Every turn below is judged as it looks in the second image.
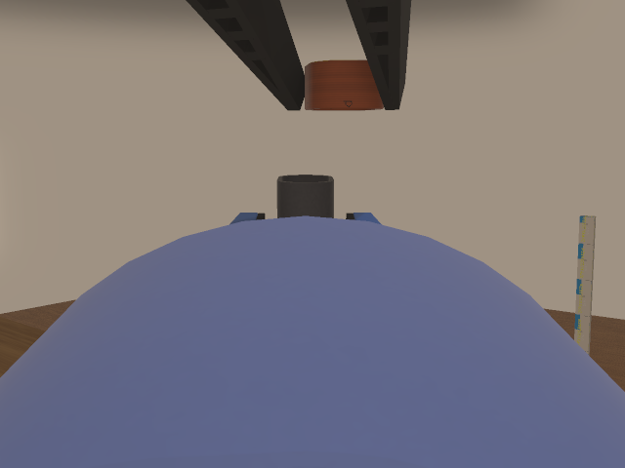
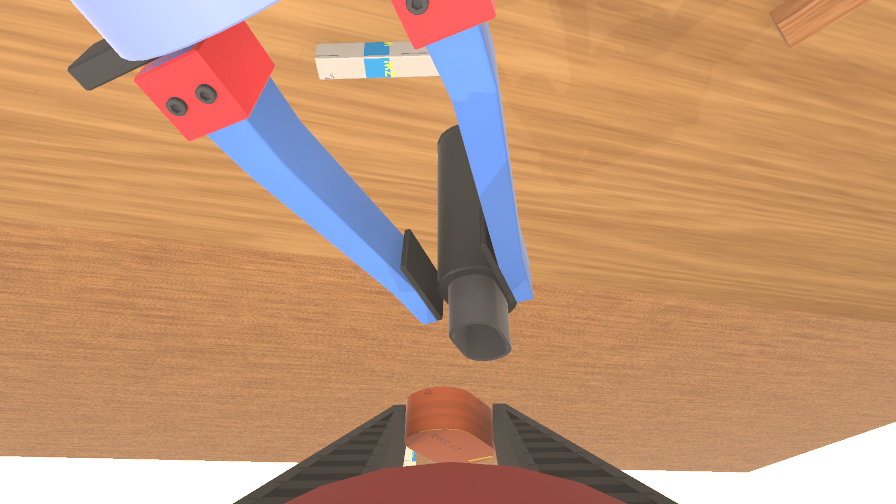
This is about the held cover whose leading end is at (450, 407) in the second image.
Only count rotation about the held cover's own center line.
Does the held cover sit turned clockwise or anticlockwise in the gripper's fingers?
anticlockwise
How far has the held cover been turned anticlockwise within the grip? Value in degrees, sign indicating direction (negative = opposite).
30
